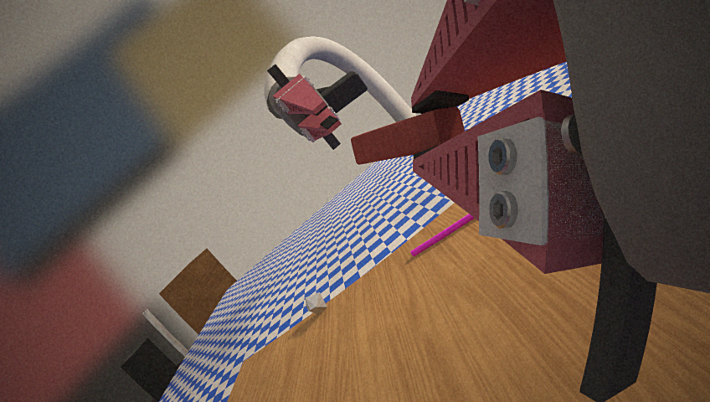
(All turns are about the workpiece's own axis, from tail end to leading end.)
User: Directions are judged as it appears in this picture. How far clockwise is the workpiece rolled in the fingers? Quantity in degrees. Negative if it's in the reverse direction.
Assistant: -16
